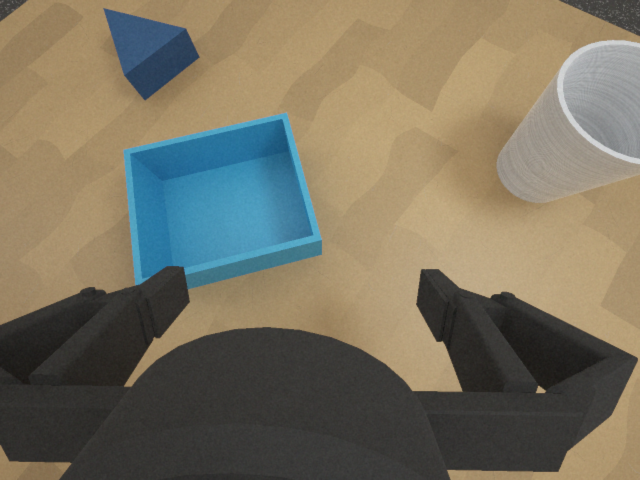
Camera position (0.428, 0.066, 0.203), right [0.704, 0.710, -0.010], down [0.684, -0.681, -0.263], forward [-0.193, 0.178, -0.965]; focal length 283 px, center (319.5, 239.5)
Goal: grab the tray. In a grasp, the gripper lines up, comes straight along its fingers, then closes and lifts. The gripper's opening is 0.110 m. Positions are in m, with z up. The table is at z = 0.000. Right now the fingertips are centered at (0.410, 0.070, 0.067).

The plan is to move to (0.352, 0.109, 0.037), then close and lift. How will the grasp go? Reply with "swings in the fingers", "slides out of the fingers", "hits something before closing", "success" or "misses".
success
